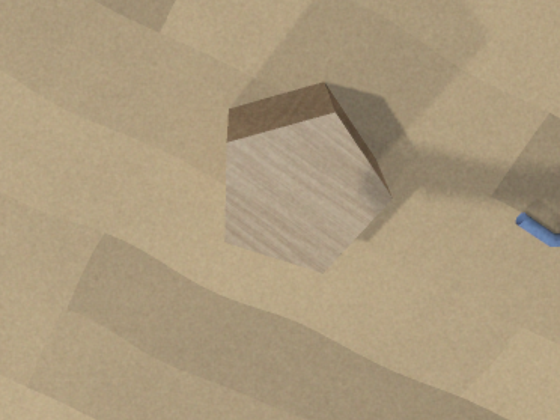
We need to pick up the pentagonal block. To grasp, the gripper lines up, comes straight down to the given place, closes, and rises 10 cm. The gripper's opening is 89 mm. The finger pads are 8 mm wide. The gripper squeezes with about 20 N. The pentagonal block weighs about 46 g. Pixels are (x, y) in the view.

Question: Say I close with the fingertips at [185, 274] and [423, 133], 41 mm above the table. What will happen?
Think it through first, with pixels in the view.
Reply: Way in: clear.
Between the pads: nothing. They close 5 mm short of it.
Answer: The fingers miss it, and close on air.
